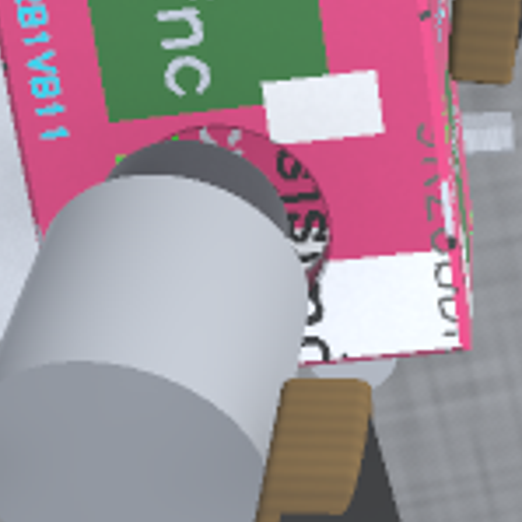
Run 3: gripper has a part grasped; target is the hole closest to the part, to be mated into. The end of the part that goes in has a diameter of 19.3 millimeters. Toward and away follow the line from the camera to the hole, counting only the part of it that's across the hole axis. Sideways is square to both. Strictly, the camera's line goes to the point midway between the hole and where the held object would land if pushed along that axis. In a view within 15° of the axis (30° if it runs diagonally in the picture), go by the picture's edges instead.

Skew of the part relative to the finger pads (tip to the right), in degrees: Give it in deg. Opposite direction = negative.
2

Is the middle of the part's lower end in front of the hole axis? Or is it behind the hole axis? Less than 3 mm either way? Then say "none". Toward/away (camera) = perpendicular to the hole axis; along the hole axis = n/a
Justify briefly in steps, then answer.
Tip at x=194, y=216, hole at x=220, y=232
Gap along the axis ≈ 2.9 mm
Pushed straight in, it lands at x=199, y=206
Its miss has a component of 13.6 px toward the viewer
Scale that way ≈ 9.2 px/mm
Offset = 13.6 / 9.2 = 1.5 mm
Answer: none

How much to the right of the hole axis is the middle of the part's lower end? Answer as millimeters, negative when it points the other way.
-3.1

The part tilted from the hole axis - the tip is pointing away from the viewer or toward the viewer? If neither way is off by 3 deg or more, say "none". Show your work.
If it were straight, the part would be seen about 22° from end-on
It's seen about 39° from end-on
Its rear end leans 39 - 22 = 17° away from the viewer, so its tip points toward the viewer
Answer: toward

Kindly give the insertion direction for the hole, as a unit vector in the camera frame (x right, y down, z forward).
[0.03, -0.33, 0.95]

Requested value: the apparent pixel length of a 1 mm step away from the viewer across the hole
9.2
